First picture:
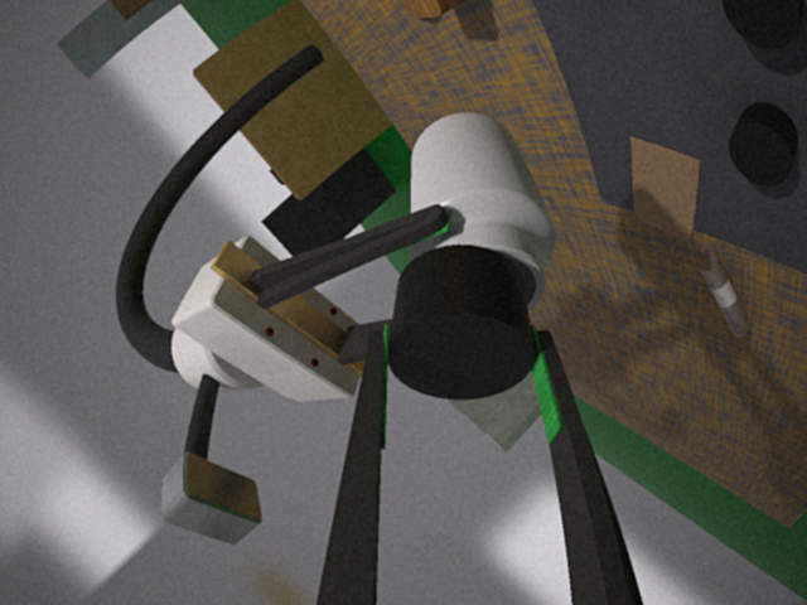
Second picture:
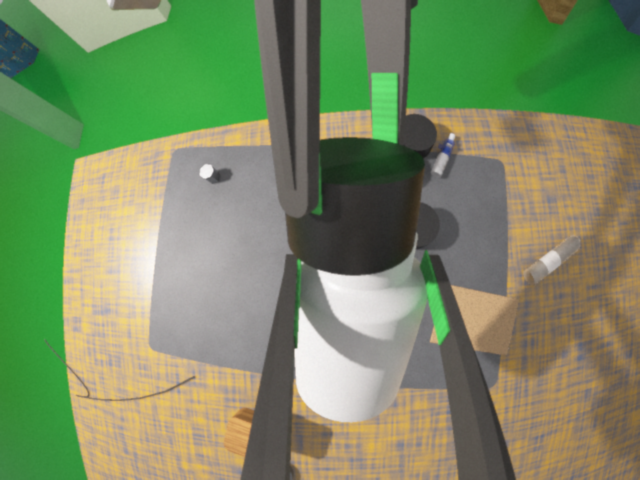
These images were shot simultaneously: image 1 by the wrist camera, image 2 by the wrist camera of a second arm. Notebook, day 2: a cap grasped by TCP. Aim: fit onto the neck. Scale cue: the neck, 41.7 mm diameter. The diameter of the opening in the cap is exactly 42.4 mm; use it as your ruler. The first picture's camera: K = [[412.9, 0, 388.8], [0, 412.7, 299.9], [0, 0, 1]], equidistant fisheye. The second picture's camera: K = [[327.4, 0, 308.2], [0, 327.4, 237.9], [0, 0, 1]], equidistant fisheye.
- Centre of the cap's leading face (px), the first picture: [460, 293]
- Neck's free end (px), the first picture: [491, 291]
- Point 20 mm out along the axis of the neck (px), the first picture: [498, 333]
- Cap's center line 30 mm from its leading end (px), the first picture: [460, 361]
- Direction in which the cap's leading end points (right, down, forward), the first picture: [0.11, -0.72, 0.68]
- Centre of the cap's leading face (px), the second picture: [351, 235]
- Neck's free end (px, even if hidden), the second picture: [366, 227]
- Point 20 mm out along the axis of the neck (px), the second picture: [370, 180]
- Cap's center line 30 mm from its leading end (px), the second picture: [352, 158]
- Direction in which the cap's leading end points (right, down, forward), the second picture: [0.05, 0.84, 0.55]
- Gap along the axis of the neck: 1.6 mm
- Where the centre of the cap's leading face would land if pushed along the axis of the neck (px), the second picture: [350, 239]
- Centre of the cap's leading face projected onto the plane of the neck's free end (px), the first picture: [460, 290]
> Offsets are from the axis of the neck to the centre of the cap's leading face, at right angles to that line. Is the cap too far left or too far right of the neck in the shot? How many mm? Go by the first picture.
Left, 11.4 mm
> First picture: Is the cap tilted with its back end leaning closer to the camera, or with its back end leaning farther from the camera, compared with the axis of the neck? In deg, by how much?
Closer, 1°
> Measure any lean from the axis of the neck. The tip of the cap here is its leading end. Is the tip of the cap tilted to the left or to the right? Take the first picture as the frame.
The tip is tilted to the right.
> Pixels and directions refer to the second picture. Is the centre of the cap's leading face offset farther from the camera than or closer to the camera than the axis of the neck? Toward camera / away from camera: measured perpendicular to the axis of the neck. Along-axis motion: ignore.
Closer
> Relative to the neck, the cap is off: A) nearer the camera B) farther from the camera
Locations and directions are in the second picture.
A
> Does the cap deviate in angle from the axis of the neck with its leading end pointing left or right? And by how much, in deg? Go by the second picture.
Right, 2°
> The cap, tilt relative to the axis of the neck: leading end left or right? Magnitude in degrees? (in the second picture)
Right, 2°
